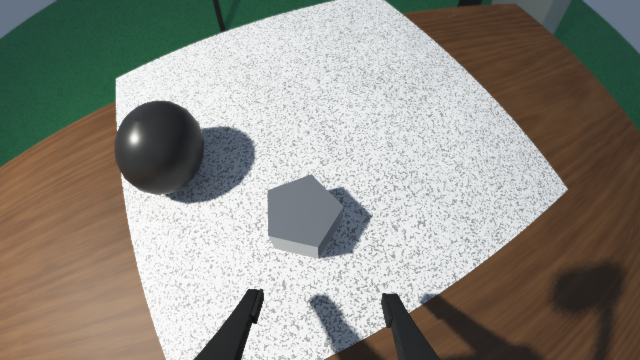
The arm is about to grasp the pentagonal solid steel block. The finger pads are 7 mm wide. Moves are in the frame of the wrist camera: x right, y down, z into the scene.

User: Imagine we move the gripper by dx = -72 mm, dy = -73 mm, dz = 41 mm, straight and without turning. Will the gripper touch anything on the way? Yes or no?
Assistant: Yes

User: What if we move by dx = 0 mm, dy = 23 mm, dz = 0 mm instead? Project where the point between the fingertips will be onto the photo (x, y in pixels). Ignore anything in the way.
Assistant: (322, 333)

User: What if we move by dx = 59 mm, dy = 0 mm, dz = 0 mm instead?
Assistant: (425, 292)

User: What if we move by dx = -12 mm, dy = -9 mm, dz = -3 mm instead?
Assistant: (299, 284)

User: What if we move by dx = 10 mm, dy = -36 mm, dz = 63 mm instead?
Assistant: (335, 218)

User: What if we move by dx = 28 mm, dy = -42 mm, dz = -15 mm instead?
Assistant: (381, 226)

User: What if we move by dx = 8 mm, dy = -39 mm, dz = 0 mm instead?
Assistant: (338, 228)

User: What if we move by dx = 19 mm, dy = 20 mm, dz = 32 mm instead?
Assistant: (350, 306)
